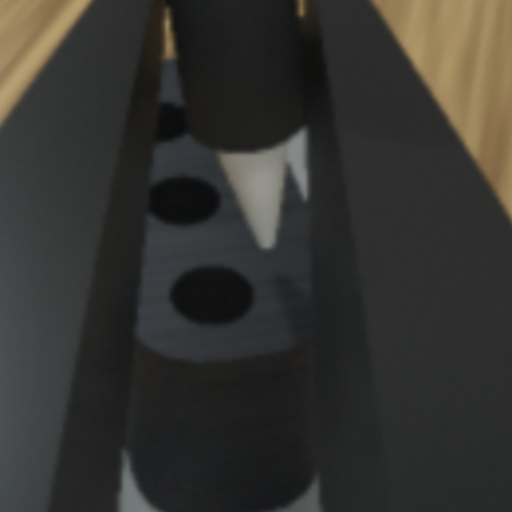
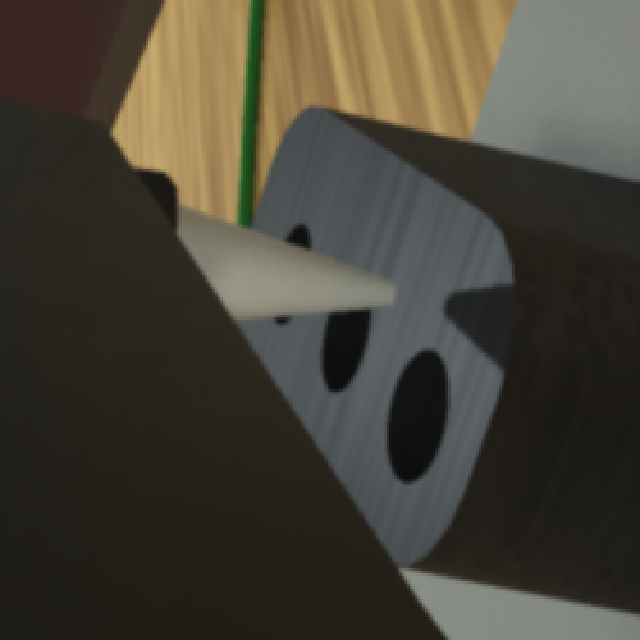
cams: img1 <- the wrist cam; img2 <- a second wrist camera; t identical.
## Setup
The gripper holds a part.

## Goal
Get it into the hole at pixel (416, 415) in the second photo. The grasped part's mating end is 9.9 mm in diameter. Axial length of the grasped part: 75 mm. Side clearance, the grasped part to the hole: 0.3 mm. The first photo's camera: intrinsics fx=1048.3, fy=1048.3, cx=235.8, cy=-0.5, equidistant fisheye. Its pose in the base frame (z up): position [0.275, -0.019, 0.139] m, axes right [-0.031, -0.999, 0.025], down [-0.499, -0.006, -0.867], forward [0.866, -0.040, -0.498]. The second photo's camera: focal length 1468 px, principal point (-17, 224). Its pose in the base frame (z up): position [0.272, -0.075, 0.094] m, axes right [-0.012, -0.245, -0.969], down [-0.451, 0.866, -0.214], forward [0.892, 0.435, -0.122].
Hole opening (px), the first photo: (212, 294)
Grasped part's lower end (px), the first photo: (266, 244)
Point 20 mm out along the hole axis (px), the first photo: (214, 169)
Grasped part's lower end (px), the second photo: (391, 293)
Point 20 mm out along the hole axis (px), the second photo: (166, 362)
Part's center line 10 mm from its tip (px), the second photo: (263, 277)
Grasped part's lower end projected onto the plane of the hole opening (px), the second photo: (428, 302)
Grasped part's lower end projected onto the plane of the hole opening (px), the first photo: (265, 261)
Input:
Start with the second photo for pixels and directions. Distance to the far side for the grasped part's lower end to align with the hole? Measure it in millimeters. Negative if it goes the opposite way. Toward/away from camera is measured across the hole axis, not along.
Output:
-2
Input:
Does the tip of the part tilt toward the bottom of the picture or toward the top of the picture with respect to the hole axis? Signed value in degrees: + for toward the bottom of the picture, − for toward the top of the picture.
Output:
-5
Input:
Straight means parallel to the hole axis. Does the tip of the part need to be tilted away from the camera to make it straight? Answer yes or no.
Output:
yes
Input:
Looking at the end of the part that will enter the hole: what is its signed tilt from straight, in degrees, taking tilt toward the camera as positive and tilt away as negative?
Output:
9°
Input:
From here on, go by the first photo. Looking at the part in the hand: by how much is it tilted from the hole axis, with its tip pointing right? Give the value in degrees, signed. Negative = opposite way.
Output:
9
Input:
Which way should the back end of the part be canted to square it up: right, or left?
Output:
It should be canted right.
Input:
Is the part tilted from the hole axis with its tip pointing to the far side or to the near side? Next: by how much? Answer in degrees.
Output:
5° to the near side
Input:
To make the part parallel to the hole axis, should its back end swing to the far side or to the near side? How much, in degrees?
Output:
5° to the near side
